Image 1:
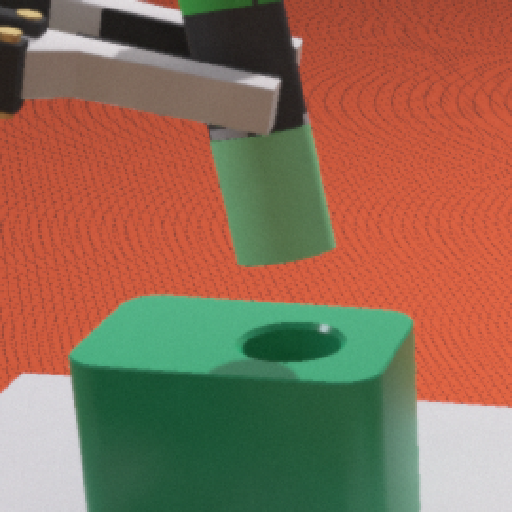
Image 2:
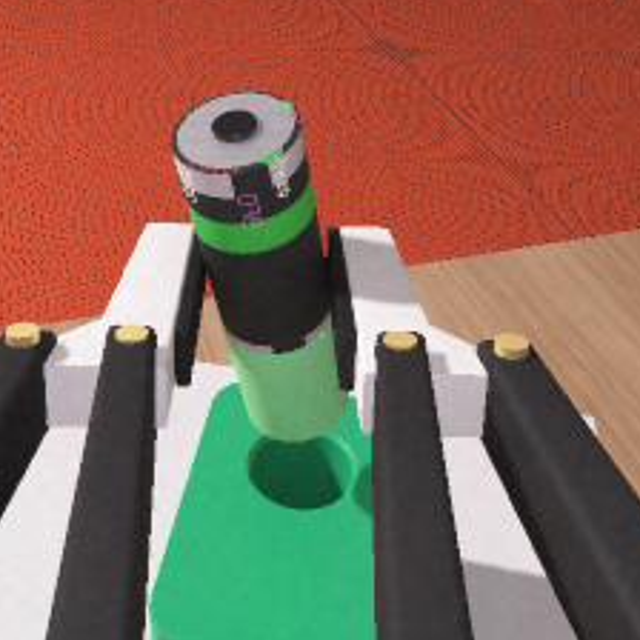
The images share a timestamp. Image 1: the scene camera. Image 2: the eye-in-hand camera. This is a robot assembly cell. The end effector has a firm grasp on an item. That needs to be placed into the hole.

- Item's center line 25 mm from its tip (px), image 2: (278, 316)
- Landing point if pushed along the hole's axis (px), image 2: (294, 464)

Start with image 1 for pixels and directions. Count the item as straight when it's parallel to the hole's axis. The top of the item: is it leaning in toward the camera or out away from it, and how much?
Out away from the camera, 12 degrees

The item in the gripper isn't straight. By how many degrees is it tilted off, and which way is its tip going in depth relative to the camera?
12°, tip toward the camera
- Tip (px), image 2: (297, 397)
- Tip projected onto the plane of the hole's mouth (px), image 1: (292, 338)
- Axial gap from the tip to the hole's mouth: 18.9 mm
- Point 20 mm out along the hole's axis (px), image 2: (306, 394)

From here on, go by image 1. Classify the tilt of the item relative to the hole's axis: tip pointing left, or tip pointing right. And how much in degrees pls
Right, 8 degrees

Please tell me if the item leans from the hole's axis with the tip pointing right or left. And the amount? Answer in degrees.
Right, 8 degrees
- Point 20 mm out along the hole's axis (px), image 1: (286, 254)
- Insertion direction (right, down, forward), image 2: [-0.01, 0.88, 0.48]
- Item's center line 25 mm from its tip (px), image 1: (262, 140)
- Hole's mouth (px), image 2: (302, 465)
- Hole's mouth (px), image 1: (291, 341)
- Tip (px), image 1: (287, 256)

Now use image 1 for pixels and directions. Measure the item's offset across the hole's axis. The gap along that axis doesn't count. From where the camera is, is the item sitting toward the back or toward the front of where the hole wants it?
back

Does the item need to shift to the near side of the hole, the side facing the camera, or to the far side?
near

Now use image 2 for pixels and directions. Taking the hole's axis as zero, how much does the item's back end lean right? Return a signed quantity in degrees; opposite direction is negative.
-10

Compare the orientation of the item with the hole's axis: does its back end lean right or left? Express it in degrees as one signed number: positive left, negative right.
+10

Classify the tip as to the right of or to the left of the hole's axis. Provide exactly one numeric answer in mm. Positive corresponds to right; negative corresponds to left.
-1.8

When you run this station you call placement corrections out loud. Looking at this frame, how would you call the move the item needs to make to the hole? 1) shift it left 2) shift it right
2
